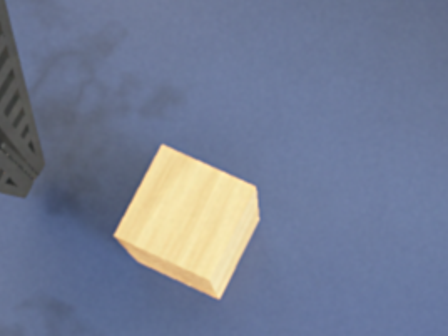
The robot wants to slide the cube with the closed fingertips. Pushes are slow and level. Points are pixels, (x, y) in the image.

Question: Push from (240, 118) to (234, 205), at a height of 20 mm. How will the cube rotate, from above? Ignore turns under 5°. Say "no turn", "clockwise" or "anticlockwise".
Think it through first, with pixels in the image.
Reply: In the image, it goes mostly down.
The center of mass is at (192, 226). Projected to the push's height, it's at (189, 220).
The push's line passes right of the center of mass.
Pushing down, right of the center of mass, turns it clockwise.
Answer: clockwise
